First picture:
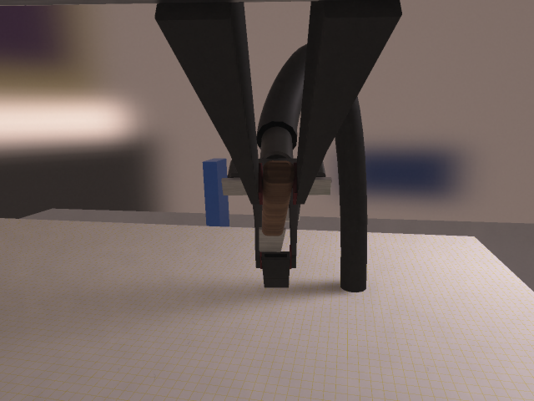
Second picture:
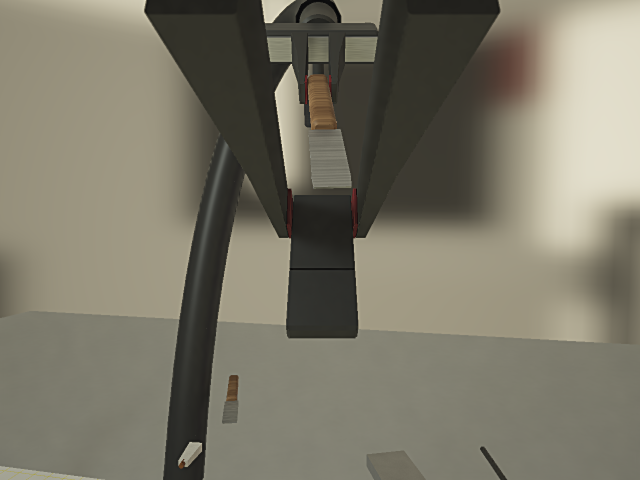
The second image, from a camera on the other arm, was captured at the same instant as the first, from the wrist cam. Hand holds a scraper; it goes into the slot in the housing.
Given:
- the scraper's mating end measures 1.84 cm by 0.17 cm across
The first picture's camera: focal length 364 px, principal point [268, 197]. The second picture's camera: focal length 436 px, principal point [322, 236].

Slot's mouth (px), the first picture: [275, 255]
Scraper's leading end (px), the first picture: [269, 251]
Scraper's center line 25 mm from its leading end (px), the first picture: [270, 243]
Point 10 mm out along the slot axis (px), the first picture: [275, 250]
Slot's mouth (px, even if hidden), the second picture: [322, 201]
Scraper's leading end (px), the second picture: [332, 187]
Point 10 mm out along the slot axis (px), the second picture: [322, 185]
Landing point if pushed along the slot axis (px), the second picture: [333, 203]
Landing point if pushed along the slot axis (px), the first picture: [270, 256]
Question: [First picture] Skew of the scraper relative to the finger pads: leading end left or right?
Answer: Left
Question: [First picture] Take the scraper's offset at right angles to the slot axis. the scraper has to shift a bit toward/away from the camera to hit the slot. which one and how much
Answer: away, 1 mm
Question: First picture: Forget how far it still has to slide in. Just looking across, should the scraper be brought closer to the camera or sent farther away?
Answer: farther away
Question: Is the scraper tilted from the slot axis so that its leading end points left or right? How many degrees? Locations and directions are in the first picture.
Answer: 2.6° left
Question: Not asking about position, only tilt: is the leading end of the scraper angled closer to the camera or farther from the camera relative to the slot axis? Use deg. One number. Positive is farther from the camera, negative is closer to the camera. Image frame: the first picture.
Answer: +13.2
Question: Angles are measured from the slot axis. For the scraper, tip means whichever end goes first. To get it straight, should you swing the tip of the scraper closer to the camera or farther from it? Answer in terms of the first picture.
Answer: closer
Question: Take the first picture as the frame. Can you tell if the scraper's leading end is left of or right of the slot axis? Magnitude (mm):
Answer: 5 mm left
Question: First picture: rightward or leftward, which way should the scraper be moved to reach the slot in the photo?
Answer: rightward
